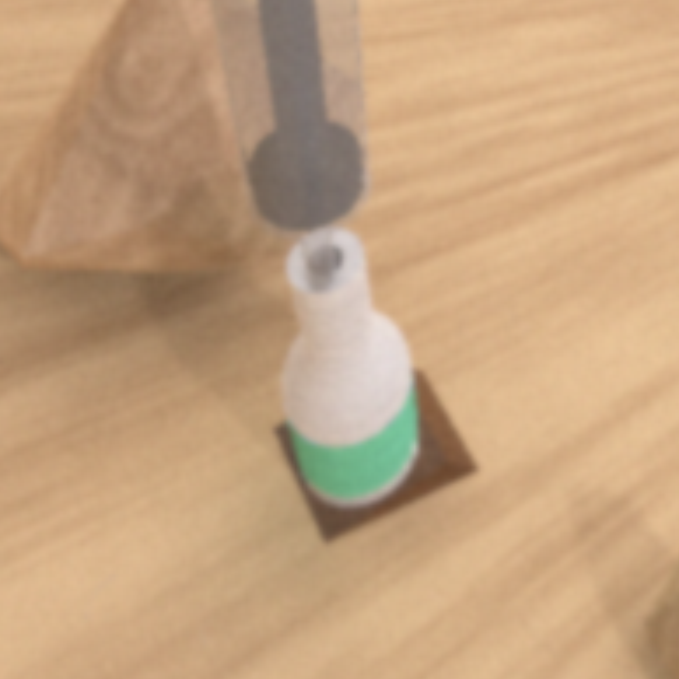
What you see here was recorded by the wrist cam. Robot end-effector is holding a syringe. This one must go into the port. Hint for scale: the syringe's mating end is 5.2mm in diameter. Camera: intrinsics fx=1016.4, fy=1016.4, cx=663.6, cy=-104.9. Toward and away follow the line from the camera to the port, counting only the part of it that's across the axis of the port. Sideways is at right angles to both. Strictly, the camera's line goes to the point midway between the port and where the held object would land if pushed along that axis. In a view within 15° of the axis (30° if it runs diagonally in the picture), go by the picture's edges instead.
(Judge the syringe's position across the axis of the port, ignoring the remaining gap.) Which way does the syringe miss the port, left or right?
left
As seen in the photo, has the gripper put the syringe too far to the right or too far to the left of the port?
It has put it too far to the left.
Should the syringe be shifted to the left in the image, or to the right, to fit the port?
It should be shifted to the right.
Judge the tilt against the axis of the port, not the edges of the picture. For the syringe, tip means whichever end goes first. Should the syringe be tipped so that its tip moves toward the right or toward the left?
Its tip should move toward the right.
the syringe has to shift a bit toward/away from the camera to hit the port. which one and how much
away, 3.4 mm
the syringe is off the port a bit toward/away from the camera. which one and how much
toward, 3.4 mm
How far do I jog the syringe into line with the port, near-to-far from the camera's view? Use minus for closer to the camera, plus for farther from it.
+3.4 mm
